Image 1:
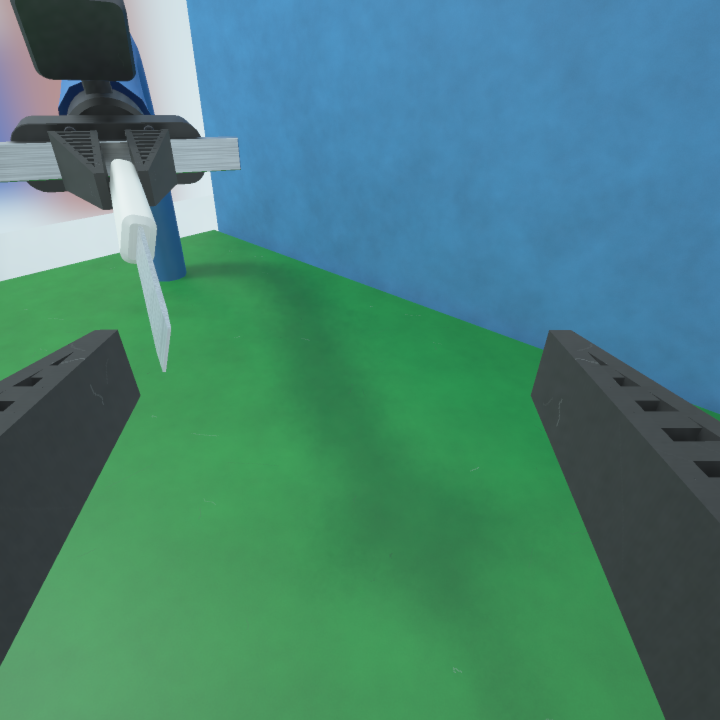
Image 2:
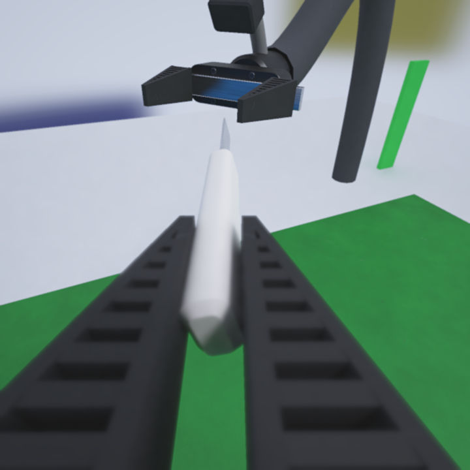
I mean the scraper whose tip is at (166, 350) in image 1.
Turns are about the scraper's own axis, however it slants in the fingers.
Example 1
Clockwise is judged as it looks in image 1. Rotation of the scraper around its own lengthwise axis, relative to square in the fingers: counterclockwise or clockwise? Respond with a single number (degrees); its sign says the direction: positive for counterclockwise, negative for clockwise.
-16
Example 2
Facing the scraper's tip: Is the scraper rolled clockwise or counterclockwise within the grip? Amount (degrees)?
Clockwise, 16°
